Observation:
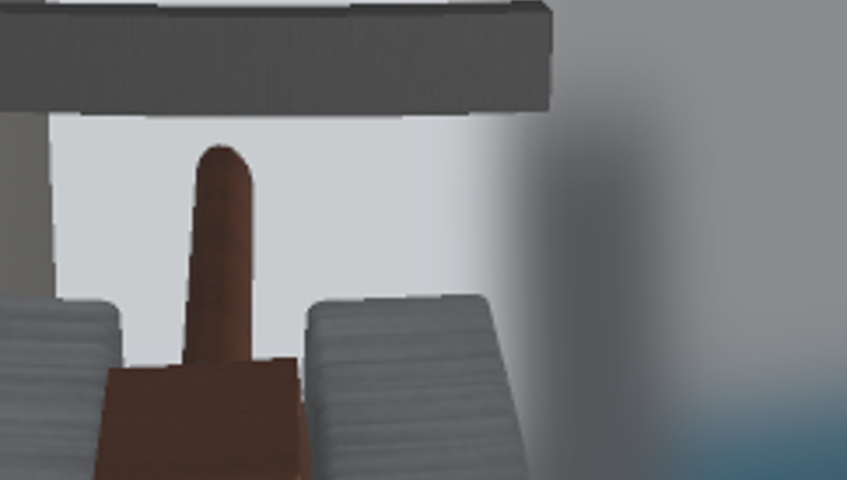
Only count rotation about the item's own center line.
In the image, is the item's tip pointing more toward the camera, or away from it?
Away

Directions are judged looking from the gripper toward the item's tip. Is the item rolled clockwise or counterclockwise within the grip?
Counterclockwise

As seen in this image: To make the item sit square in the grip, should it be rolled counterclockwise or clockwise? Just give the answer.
Clockwise

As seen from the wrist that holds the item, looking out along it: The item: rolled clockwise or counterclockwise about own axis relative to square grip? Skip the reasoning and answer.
Counterclockwise
